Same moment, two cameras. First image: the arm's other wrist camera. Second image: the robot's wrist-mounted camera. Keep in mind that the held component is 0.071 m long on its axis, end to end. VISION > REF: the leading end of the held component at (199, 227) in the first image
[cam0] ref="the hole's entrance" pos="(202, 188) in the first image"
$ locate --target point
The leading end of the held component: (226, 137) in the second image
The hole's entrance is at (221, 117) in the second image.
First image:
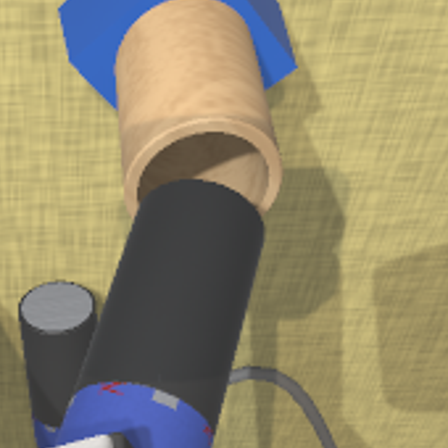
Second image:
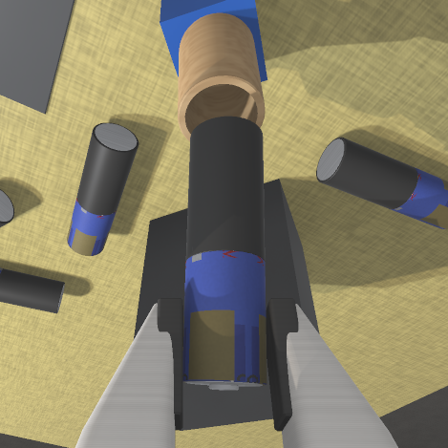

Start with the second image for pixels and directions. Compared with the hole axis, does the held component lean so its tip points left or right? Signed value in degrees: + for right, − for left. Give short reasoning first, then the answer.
Tip at (226, 137)
50 mm back along its center line: (224, 305)
If it were straight, that would be at (237, 279)
The difference has a component of 15.3 px left
At about 4.13 px/mm, that's 15.3 / 4.13 = 3.7 mm
Its rear end leans asin(3.7 / 50) = 4° that way, so its tip points right
Final answer: 4
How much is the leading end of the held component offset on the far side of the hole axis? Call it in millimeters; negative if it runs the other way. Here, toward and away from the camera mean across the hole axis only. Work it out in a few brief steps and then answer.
The second image: tip at (226, 137), hole at (221, 117)
The first image: tip at (199, 227), hole at (202, 188)
Let g be the gap along the axis, d the offset away from the second image's camera, and s the offset to the right in the second image
s ≈ 1.1 mm
In the second image it looks 5.7 mm out along the axis: 0.58 g + 0.81 d - 0.01 s = 5.7
In the first image it looks -1.4 mm across the axis (right is positive): -0.95 d + 0.32 s = -1.4
Solving: g = 7.3 mm, d = 1.8 mm
Final answer: 1.8
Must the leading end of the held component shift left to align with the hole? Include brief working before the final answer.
Tip at (226, 137), hole at (221, 117)
Gap along the axis ≈ 7.3 mm
Pushed straight in, it lands at (225, 122)
Its miss has a component of 3.6 px right
Scale that way ≈ 3.38 px/mm
Offset = 3.6 / 3.38 = 1.1 mm
Final answer: yes
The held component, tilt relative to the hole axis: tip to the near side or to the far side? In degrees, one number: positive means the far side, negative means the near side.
-18
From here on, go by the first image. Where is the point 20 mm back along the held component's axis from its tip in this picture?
(170, 323)
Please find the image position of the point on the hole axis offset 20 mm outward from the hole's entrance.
(215, 274)
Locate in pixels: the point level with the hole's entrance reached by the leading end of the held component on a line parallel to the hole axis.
(195, 197)
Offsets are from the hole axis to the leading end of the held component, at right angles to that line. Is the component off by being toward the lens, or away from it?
Away from the lens, 1.6 mm.
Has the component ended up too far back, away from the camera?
Yes
